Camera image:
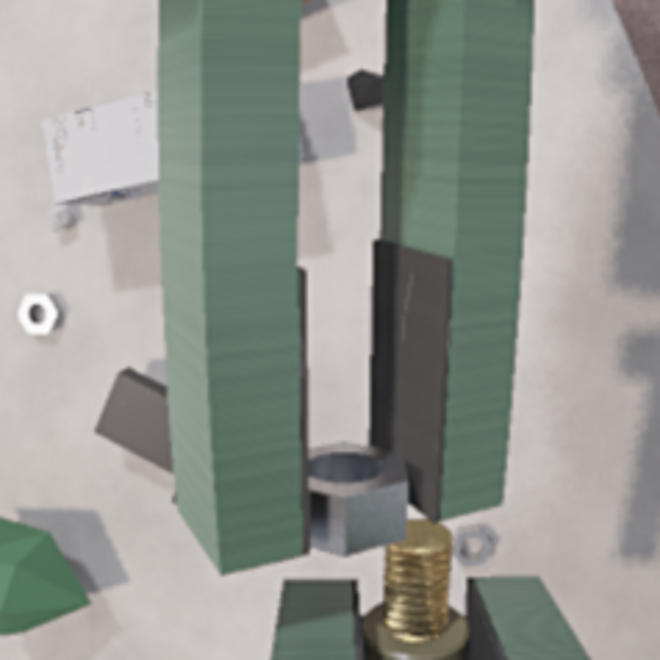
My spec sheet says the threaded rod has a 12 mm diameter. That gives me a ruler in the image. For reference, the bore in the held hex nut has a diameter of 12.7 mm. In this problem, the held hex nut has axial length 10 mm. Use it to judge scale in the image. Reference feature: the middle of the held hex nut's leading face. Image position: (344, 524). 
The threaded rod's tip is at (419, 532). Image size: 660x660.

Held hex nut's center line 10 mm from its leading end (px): (344, 468)
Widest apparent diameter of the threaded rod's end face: 68 px
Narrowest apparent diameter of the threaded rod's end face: 33 px
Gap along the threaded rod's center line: 4 mm
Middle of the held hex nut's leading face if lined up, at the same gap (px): (420, 514)
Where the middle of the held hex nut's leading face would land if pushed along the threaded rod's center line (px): (344, 544)

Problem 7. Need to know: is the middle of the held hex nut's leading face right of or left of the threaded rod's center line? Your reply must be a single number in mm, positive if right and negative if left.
-12

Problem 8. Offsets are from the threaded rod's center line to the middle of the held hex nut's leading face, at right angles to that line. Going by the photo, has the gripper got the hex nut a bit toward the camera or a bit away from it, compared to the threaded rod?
A bit toward the camera, 4 mm.

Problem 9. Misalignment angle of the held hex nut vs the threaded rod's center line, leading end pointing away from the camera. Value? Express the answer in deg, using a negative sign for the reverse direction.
-1
